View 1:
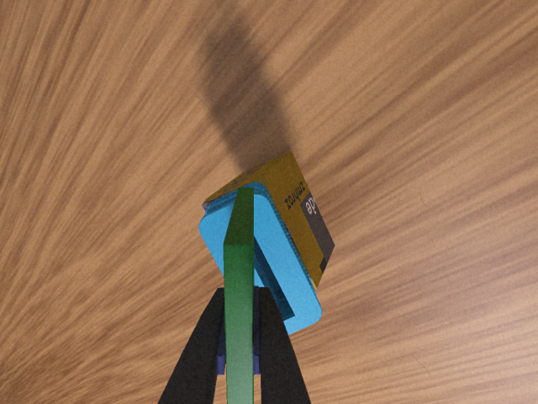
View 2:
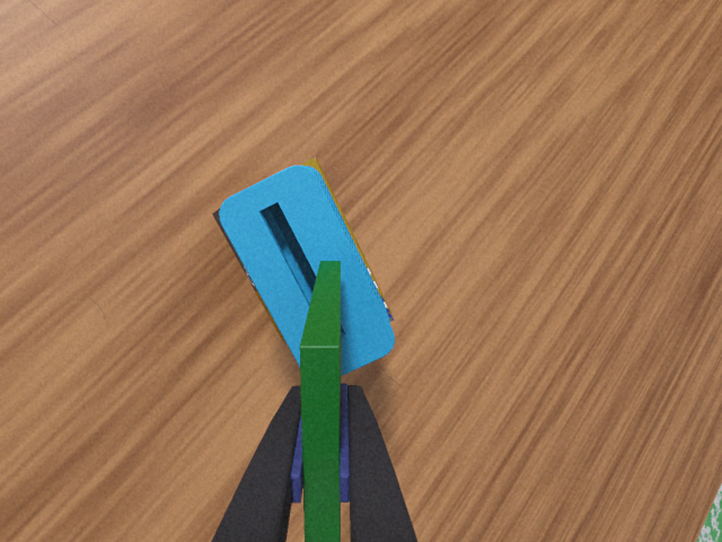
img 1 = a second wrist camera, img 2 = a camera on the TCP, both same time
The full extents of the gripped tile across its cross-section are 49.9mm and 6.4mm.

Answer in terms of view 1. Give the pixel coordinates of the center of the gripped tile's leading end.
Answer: (246, 243)

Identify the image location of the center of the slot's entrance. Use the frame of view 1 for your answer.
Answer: (266, 275)

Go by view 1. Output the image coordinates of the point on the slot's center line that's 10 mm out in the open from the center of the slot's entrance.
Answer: (267, 285)

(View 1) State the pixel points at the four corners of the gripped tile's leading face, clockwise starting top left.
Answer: (238, 187), (253, 187), (254, 295), (240, 295)

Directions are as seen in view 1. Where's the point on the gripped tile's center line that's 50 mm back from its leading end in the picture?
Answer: (242, 302)

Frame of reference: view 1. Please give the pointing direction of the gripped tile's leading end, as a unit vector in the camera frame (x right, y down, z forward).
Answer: [-0.02, -0.21, 0.98]

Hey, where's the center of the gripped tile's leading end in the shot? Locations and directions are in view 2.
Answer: (331, 335)

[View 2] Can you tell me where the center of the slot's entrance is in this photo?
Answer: (304, 274)

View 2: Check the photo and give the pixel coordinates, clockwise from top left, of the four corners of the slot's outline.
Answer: (258, 211), (277, 202), (346, 334), (328, 342)

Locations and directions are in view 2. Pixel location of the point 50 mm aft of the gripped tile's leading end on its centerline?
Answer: (325, 419)

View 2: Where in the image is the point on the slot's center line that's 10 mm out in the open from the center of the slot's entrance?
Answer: (301, 282)

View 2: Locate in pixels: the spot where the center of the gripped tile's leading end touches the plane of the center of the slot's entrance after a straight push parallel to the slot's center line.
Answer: (331, 327)

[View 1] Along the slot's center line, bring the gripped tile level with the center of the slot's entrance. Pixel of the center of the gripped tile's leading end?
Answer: (247, 237)

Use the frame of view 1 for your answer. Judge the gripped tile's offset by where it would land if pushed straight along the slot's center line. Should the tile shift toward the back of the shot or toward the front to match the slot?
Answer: Toward the back

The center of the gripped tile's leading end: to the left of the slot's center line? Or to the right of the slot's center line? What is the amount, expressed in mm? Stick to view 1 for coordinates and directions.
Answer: left, 8.8 mm

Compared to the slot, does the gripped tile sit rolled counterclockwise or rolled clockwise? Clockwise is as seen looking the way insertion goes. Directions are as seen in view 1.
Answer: clockwise

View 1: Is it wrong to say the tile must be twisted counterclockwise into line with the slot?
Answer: No
